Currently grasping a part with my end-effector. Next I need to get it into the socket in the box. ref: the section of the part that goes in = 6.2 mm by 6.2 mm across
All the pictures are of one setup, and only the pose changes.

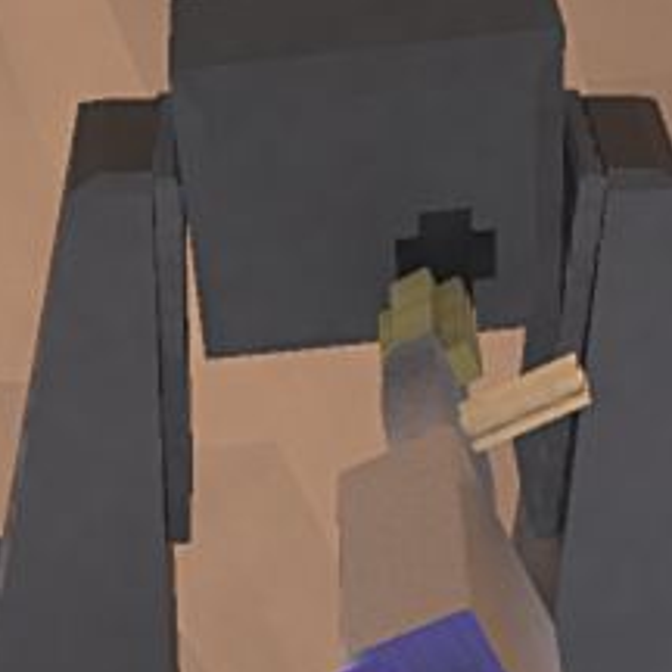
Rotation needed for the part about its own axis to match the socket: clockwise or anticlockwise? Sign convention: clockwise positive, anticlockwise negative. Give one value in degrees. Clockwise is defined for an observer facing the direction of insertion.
22

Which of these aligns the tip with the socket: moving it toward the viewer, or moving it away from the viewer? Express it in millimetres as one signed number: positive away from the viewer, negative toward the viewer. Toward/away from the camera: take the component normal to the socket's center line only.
-2.4
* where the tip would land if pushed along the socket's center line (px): (424, 296)

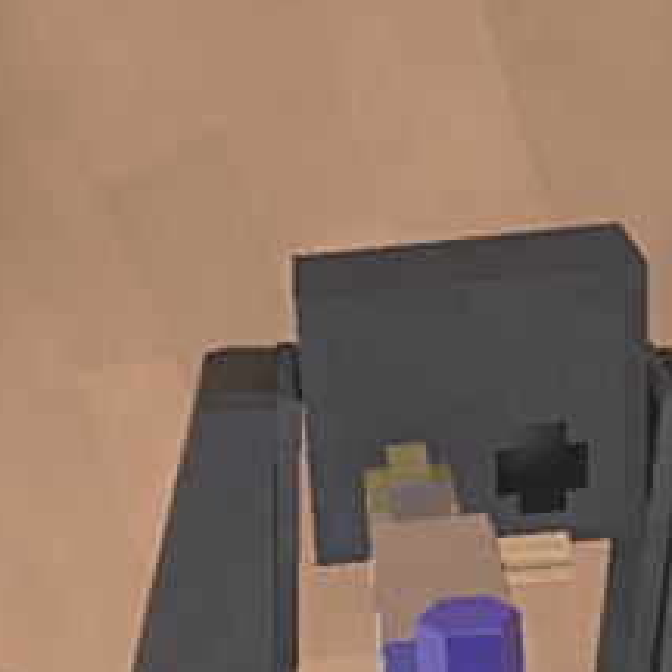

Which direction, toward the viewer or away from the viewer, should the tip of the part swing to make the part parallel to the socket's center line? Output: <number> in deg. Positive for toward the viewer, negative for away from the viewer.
0

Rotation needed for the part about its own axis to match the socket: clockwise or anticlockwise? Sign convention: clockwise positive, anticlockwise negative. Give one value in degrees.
0

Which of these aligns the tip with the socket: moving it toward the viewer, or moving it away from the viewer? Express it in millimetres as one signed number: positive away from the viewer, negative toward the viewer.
3.6
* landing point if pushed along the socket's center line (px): (404, 465)

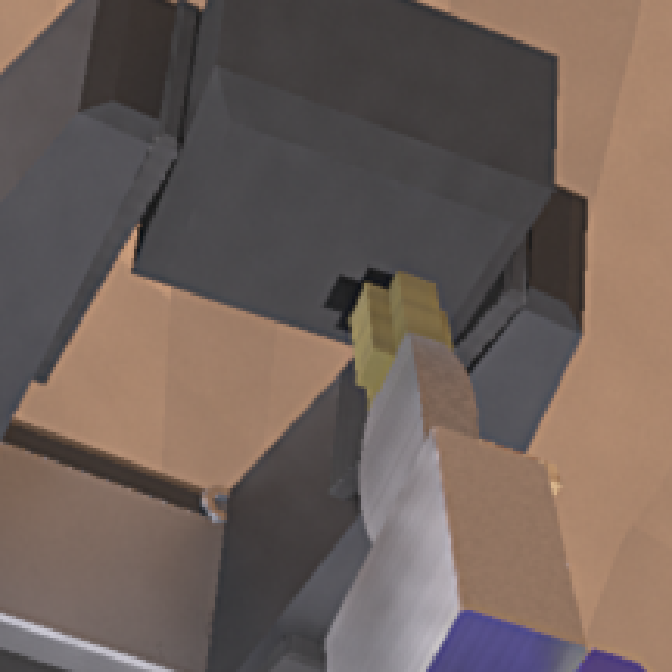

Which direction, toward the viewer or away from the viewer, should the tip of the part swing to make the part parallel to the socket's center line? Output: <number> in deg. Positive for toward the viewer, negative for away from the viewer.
19

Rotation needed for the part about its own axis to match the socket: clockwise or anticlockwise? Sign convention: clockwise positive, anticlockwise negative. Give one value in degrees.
-1

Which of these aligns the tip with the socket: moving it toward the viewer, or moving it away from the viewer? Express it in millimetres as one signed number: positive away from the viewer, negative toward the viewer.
9.8
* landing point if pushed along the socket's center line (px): (406, 207)

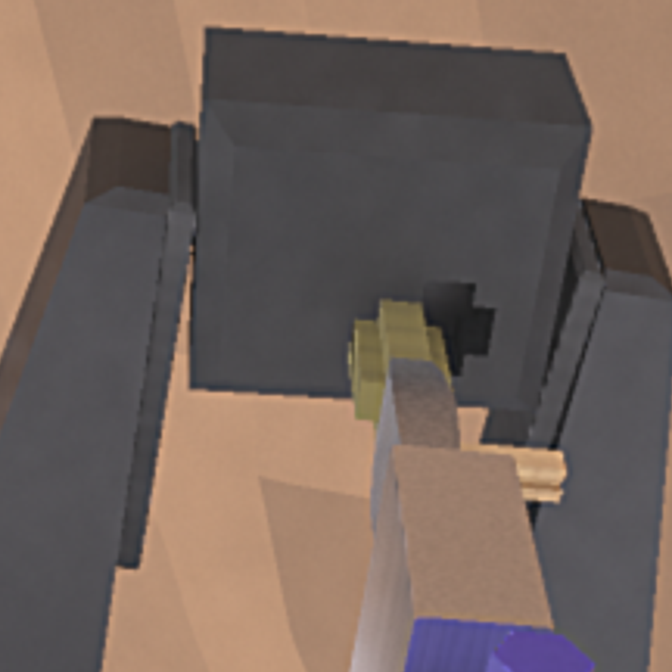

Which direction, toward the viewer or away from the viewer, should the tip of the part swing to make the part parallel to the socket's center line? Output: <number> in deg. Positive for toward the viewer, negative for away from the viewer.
0

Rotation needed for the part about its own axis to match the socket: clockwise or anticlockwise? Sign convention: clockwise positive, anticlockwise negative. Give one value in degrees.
-2
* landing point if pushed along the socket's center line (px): (393, 336)

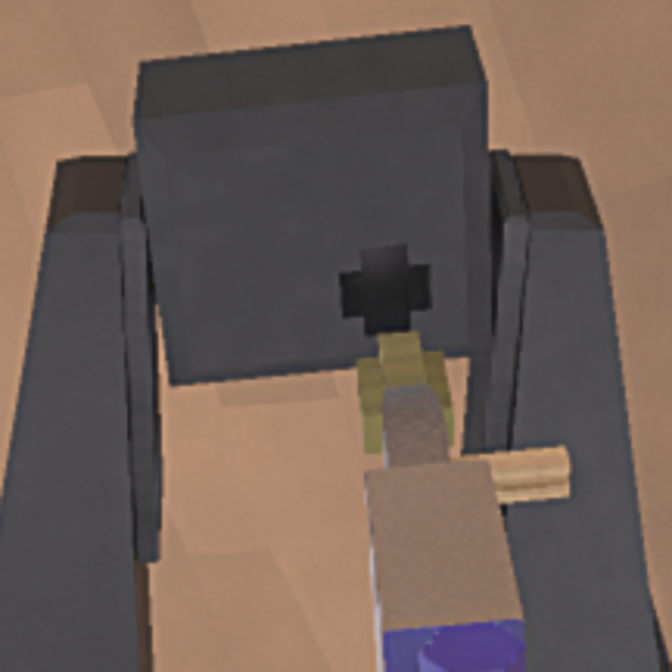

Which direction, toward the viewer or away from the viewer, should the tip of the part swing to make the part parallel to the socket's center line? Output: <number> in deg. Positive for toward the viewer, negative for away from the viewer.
0

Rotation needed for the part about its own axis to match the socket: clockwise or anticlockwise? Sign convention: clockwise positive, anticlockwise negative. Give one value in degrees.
0

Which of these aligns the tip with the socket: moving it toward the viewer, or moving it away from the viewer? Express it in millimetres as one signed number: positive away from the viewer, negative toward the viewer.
-0.4
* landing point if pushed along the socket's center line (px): (388, 295)

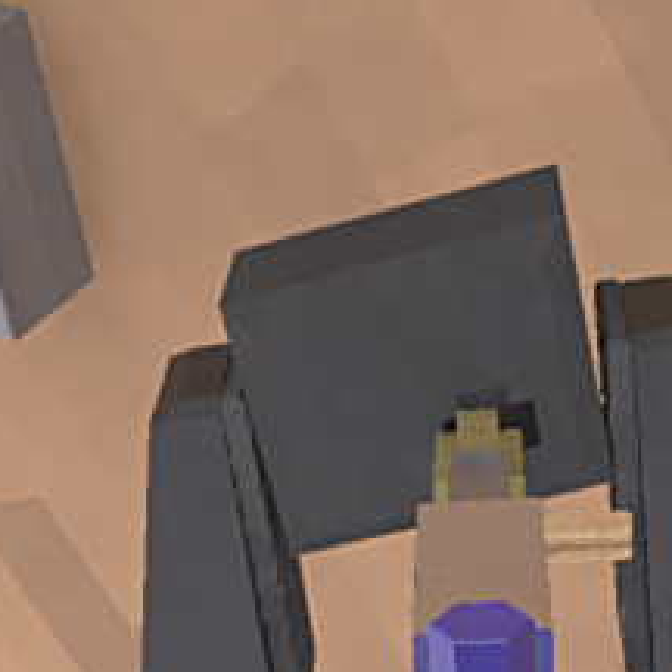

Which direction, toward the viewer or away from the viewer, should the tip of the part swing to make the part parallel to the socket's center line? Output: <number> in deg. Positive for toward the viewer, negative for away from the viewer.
1

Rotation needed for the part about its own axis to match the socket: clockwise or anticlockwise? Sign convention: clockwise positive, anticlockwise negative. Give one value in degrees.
-11

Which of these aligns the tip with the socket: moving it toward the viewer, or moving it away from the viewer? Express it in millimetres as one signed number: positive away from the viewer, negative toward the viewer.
0.7
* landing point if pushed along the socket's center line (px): (477, 425)

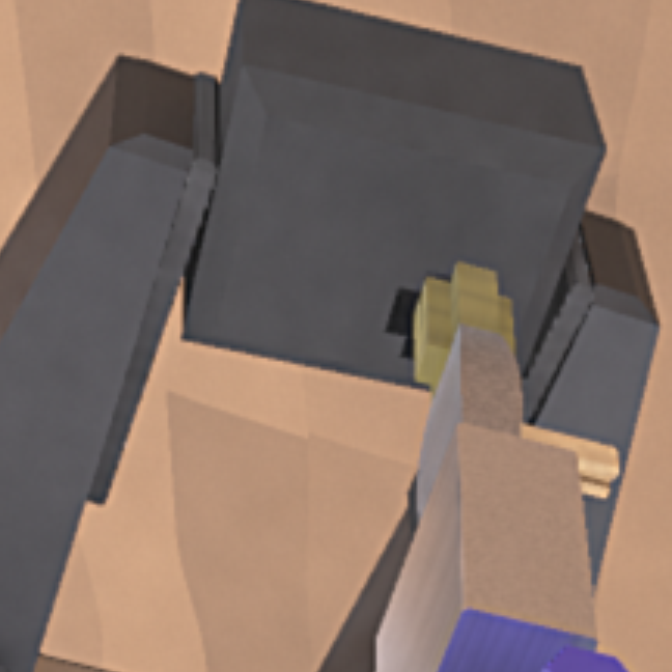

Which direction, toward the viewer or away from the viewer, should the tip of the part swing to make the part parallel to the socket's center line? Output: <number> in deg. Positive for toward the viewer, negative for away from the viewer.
1

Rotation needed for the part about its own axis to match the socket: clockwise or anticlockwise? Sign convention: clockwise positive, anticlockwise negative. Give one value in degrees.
-1

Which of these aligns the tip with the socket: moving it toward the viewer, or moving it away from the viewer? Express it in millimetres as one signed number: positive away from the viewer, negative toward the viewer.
3.8
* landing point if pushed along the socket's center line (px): (455, 266)

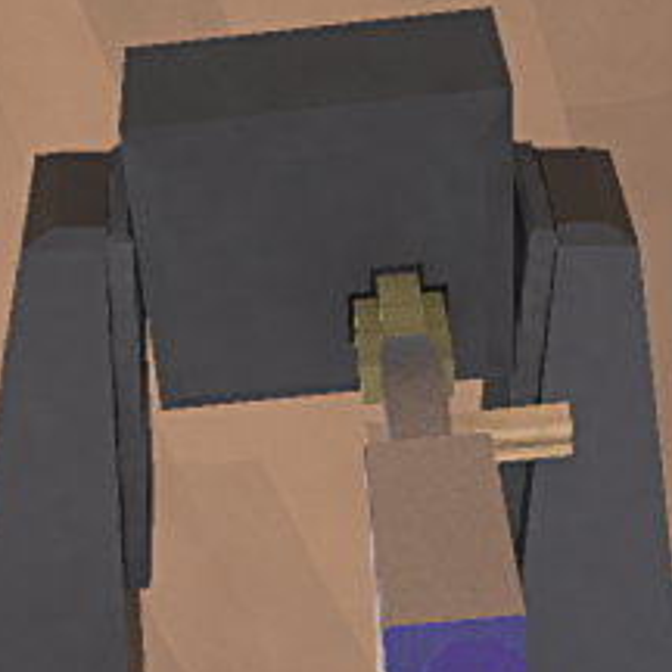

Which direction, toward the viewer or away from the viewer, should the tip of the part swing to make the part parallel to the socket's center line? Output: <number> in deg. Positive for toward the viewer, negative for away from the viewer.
0

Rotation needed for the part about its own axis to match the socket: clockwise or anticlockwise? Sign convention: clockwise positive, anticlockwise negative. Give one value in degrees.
0

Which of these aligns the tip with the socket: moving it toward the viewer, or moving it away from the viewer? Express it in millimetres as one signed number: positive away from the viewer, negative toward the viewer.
0.0
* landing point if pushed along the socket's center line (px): (398, 312)
